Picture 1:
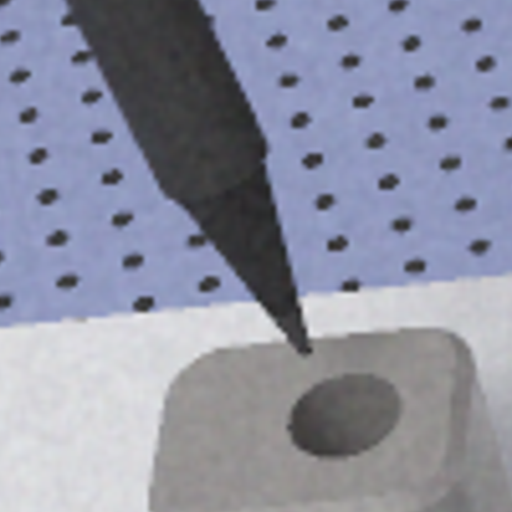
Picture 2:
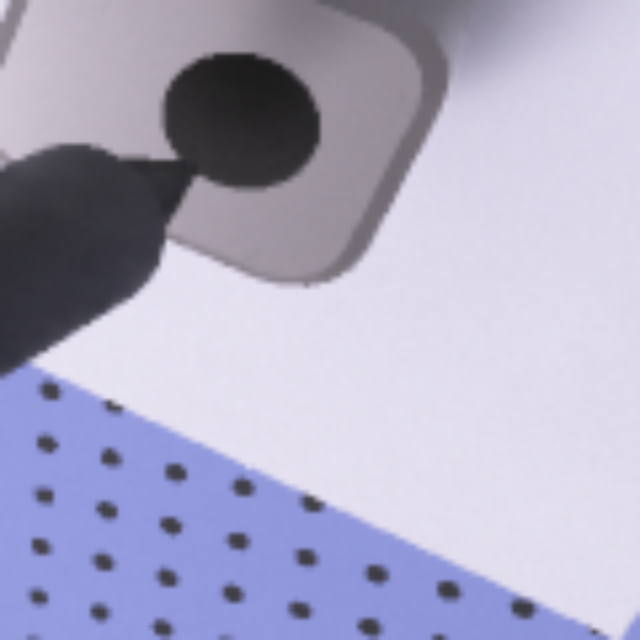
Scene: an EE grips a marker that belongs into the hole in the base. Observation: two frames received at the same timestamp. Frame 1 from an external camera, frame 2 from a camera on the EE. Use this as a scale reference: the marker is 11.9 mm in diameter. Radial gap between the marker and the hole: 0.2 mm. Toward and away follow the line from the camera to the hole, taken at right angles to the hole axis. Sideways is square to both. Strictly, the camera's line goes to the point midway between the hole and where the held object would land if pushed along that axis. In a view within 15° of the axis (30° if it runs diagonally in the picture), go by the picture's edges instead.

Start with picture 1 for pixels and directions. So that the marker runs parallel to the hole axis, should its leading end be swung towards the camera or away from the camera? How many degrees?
13.9 deg away
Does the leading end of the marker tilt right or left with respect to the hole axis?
Right
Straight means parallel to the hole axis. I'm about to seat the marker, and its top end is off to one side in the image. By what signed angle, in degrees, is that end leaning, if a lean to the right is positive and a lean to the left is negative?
-6.9°
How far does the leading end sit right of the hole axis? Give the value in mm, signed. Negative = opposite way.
-1.8
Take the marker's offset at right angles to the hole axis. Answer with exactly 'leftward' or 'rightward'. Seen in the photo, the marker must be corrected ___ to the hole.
rightward
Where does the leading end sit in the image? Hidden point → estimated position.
[306, 353]
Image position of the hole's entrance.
[345, 415]
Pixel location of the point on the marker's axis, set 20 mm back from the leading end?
[233, 204]
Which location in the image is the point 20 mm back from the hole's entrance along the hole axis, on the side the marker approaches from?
[303, 287]
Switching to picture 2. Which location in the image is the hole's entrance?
[239, 121]
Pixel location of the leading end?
[190, 168]
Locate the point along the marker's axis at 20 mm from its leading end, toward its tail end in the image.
[103, 214]
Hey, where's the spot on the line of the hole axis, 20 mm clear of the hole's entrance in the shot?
[189, 226]
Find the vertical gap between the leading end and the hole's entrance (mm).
10.5
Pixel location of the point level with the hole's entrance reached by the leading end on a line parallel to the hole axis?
[216, 116]
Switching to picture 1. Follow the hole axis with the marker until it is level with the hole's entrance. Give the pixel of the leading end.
[328, 420]
